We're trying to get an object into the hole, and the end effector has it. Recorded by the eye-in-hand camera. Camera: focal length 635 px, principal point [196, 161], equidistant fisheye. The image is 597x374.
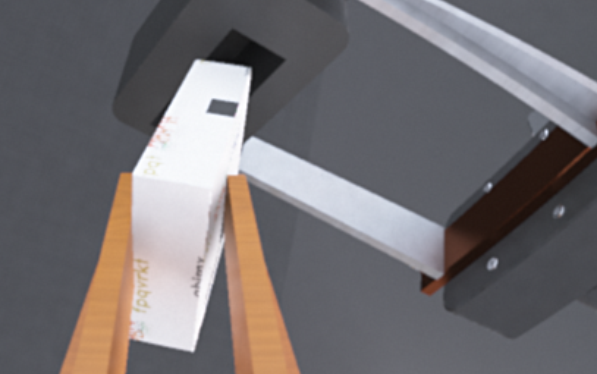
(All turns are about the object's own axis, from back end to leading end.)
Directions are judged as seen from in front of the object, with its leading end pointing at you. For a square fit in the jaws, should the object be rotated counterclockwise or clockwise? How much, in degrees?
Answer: 3° clockwise
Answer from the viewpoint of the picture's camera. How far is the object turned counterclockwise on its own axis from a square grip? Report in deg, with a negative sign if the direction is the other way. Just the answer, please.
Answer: -3
